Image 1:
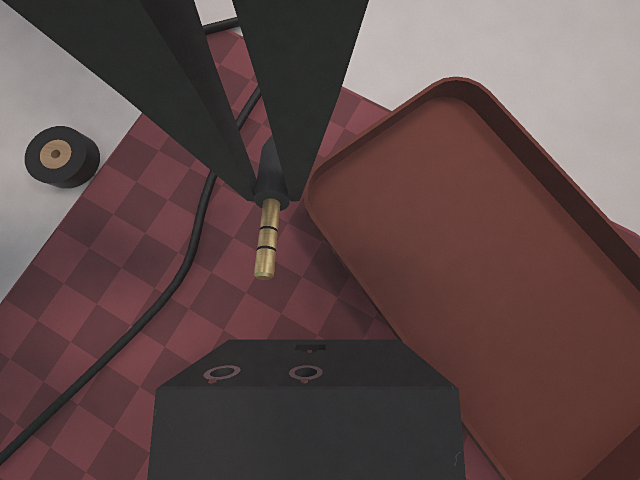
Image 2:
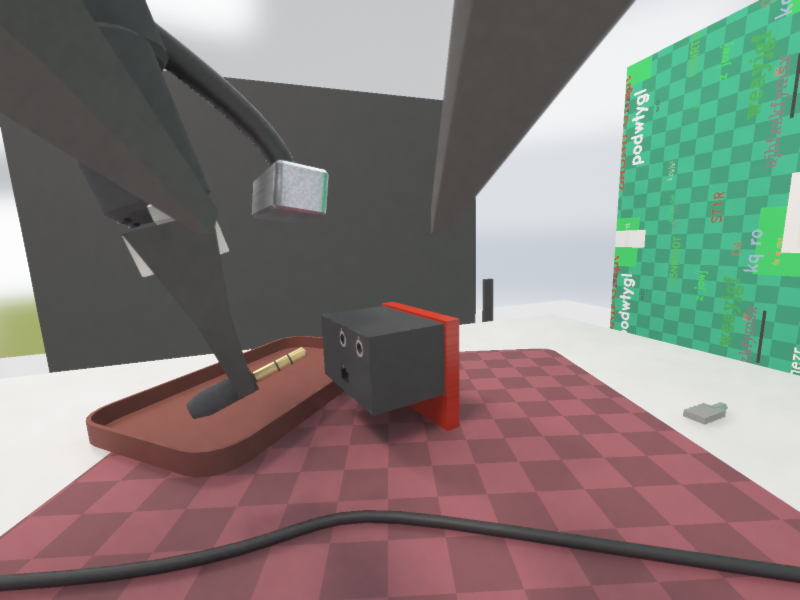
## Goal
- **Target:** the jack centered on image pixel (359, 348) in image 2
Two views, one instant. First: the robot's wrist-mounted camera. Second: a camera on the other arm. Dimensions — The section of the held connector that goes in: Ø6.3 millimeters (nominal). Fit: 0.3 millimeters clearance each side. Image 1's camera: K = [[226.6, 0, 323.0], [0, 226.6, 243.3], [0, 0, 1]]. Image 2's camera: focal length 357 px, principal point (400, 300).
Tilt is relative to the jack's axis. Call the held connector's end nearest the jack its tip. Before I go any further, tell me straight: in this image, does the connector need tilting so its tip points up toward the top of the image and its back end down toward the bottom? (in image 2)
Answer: No
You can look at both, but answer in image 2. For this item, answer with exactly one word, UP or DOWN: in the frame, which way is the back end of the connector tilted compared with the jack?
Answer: DOWN
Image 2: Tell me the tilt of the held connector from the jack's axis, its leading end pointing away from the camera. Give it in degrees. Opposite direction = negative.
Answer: -5
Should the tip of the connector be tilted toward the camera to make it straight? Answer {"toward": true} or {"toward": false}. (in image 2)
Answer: {"toward": false}
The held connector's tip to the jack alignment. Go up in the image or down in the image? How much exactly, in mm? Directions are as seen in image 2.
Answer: down, 4.1 mm
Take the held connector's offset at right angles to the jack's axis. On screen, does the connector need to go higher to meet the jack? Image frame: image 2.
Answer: No
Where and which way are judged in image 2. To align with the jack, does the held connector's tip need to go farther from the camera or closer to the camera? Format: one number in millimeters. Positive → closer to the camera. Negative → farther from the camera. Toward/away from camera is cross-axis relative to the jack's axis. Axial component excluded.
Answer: +10.9
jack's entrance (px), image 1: (222, 372)
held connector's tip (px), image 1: (263, 278)
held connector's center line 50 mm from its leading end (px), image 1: (276, 162)
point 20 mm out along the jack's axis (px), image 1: (226, 304)
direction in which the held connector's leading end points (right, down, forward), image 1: [0.01, 0.90, -0.44]
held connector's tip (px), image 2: (305, 351)
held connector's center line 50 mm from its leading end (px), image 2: (215, 398)
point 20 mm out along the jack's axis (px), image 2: (326, 354)
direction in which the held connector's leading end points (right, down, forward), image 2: [0.80, -0.41, 0.44]
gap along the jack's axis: 28.4 mm
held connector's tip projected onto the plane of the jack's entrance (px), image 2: (351, 342)
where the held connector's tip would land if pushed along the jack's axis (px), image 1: (260, 373)
